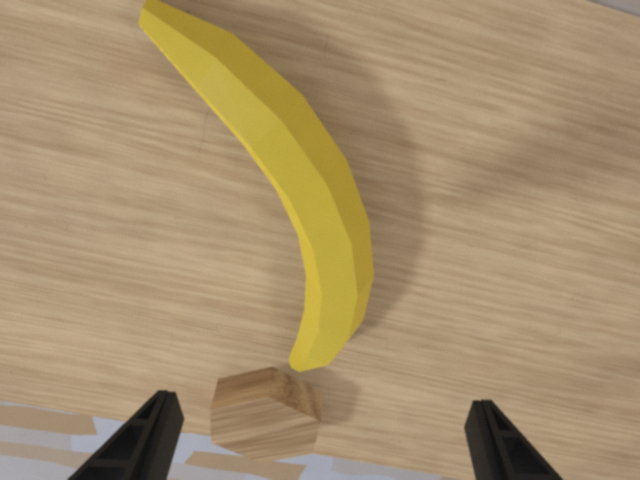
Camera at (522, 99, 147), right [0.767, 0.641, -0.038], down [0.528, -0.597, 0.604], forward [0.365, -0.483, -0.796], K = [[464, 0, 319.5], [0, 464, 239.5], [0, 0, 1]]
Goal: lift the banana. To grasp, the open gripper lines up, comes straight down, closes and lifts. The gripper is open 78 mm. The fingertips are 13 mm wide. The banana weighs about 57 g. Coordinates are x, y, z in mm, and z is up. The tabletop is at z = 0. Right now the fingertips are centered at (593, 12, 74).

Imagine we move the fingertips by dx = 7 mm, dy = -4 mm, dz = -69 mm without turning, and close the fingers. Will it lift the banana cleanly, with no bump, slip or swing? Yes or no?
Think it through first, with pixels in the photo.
Open fingertips: (238, 264) and (433, 267)
Their height above the table: 5 mm
Way in: clear.
The fingers overlap it by 18 mm from their tips.
Width at the pads: 26 mm
Once gripped, the pads press on it head-on.
Weight: about 57 g
Center of mass: (309, 230), 23 mm horizontally from the middle of where it's gripped
The pads can hold that.
Answer: Yes

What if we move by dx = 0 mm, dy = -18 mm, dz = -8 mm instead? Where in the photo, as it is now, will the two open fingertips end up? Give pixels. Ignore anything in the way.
(159, 405) and (415, 412)

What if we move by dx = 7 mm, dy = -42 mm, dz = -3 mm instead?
(138, 457) and (376, 465)

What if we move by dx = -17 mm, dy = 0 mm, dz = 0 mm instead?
(125, 379) and (425, 387)

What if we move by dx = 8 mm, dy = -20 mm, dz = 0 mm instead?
(173, 443) and (433, 452)
